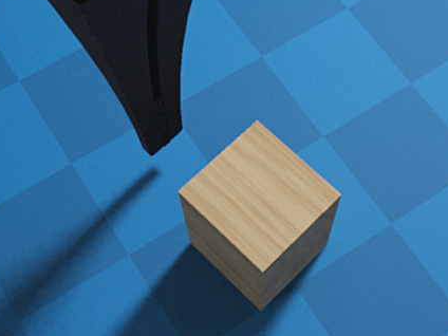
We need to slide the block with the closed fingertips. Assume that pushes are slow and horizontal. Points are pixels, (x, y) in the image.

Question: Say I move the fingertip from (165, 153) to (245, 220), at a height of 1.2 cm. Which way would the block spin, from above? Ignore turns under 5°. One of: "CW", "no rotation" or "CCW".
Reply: no rotation
